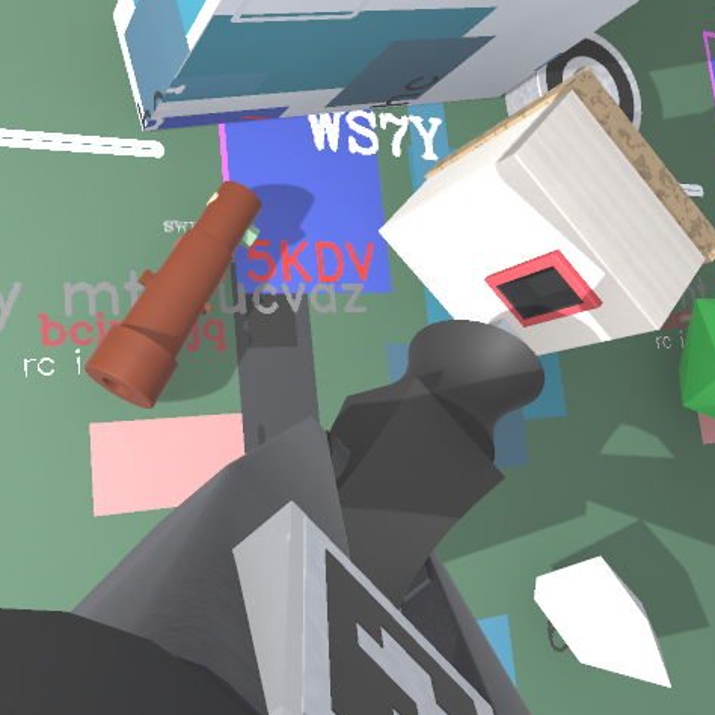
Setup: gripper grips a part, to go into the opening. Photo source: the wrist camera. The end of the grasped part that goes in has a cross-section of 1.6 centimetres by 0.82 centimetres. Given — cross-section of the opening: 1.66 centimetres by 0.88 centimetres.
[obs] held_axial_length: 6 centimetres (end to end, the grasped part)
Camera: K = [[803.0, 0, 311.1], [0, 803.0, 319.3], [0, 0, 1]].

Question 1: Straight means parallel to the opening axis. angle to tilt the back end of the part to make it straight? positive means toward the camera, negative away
-3°
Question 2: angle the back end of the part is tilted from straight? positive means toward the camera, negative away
+3°
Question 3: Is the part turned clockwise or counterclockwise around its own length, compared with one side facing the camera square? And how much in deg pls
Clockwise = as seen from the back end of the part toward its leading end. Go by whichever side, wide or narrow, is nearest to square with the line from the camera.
23° clockwise
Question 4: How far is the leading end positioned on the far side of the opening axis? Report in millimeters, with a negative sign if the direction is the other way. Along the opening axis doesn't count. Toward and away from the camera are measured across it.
-5
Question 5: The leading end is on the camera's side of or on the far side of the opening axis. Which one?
Camera's side
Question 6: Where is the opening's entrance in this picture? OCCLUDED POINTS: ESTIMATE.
[537, 294]
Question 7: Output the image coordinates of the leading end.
[490, 343]
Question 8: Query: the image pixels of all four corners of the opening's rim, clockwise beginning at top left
[497, 286], [553, 267], [582, 302], [523, 318]
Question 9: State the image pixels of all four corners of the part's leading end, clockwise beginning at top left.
[451, 335], [504, 318], [532, 351], [477, 365]
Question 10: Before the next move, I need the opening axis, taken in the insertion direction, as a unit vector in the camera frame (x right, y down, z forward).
[0.62, -0.66, 0.43]
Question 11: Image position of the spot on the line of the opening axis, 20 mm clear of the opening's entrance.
[483, 364]
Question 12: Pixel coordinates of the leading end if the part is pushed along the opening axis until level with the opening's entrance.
[541, 276]
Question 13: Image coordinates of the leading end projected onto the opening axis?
[487, 359]
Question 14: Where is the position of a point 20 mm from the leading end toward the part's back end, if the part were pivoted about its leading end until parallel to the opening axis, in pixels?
[428, 422]
